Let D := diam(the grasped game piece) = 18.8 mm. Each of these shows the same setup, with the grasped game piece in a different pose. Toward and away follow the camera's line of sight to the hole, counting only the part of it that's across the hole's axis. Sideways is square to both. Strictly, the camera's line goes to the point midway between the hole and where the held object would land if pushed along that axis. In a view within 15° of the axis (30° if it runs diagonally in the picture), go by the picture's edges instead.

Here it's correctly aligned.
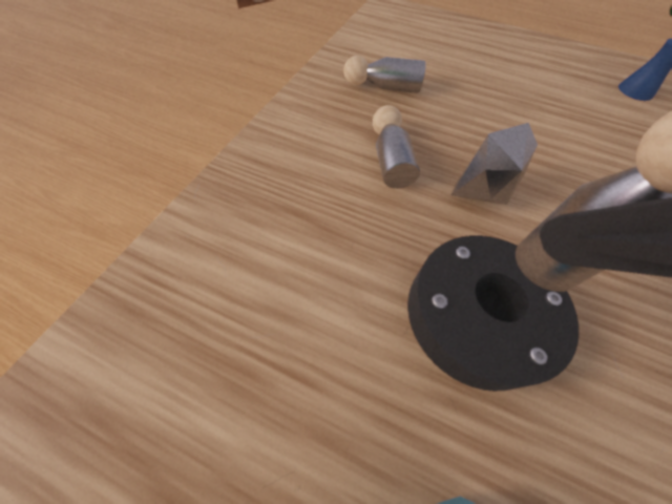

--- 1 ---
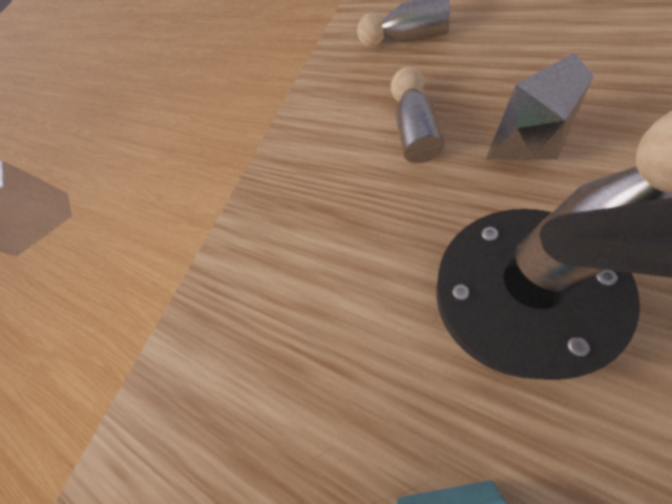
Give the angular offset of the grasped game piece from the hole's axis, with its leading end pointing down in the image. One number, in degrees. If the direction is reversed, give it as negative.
8.5

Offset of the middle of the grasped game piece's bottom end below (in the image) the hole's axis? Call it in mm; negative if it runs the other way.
-1.5

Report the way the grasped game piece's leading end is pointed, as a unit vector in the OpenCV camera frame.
[-0.04, 0.51, 0.86]

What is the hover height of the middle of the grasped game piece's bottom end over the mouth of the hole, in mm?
13.1 mm

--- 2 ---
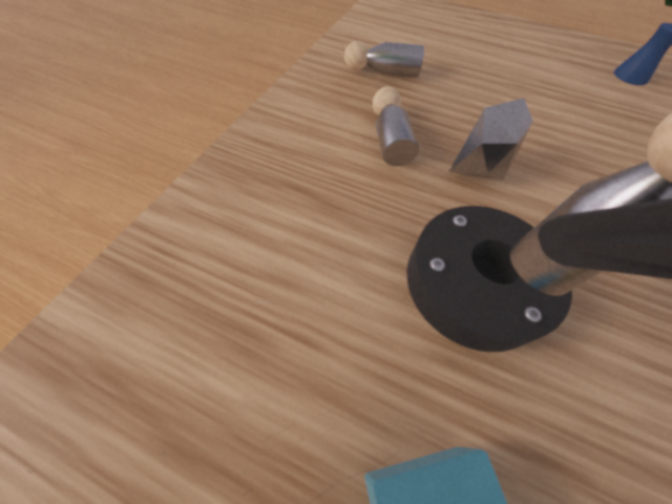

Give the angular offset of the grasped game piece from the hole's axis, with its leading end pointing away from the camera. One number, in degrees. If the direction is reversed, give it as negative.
-10.9

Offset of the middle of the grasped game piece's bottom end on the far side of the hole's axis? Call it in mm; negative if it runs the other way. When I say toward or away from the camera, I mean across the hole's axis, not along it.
-12.0

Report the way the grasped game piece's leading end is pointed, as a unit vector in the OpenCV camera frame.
[-0.20, 0.58, 0.79]

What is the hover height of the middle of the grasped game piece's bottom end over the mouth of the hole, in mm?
23.3 mm

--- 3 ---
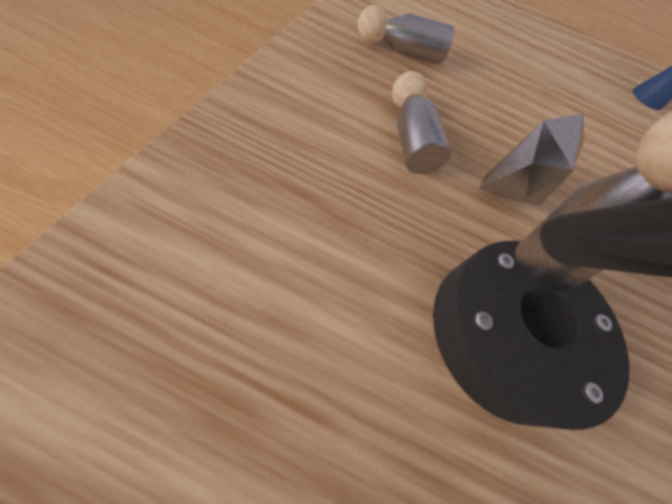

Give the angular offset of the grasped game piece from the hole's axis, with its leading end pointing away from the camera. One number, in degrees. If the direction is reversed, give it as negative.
6.7

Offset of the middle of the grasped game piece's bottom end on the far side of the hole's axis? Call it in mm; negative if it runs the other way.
-1.9

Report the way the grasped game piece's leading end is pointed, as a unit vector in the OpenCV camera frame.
[-0.04, 0.51, 0.86]

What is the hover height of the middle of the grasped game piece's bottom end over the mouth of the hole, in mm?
11.6 mm
